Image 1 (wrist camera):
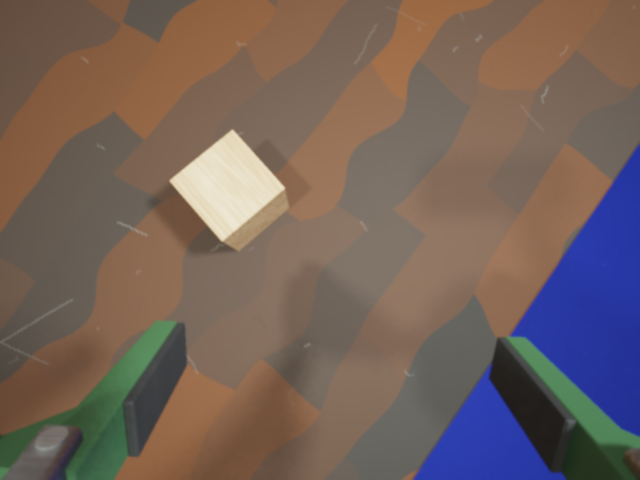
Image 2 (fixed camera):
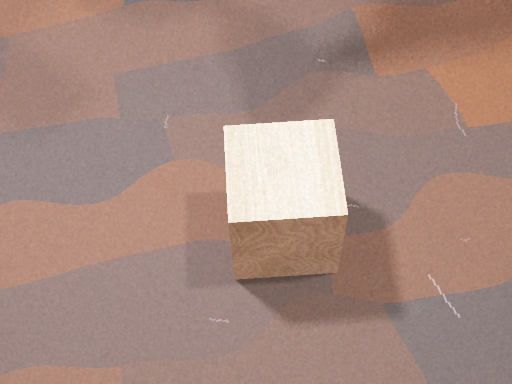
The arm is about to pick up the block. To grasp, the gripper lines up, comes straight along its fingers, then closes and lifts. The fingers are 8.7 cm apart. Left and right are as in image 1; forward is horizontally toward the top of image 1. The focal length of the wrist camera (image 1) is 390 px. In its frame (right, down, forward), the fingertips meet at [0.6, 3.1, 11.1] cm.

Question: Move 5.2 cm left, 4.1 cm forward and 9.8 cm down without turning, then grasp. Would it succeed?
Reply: No

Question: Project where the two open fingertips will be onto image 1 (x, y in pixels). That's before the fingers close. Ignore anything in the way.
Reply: [148, 242] and [309, 250]

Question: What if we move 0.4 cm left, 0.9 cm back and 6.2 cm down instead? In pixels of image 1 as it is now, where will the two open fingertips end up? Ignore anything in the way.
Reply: [220, 346] and [419, 355]

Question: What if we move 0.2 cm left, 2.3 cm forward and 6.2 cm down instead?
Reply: [228, 272] and [421, 282]

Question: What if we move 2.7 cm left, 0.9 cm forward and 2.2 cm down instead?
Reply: [127, 309] and [383, 321]
